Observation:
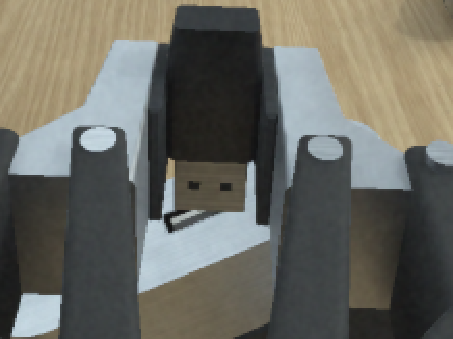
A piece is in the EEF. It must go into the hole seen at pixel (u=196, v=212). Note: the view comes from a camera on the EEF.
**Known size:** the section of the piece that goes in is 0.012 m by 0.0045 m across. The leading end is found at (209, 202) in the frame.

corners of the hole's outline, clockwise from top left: (162, 215), (222, 192), (231, 209), (169, 233)
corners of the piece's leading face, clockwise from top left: (175, 191), (244, 193), (244, 213), (173, 210)
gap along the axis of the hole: 10.7 mm
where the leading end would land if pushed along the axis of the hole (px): (218, 246)
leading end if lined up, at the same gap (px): (186, 169)
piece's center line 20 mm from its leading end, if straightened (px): (189, 110)
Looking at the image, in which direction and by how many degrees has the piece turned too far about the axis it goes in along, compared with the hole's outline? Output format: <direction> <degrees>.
clockwise 21
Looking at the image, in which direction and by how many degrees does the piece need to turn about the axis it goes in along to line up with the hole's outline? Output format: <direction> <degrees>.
counterclockwise 21
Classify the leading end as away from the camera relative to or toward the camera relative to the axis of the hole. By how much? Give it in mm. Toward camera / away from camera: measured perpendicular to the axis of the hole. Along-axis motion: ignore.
9.0 mm toward
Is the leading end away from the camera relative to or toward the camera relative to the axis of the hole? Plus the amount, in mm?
9.0 mm toward
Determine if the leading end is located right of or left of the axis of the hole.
right
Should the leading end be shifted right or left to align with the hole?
left
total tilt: 11 degrees
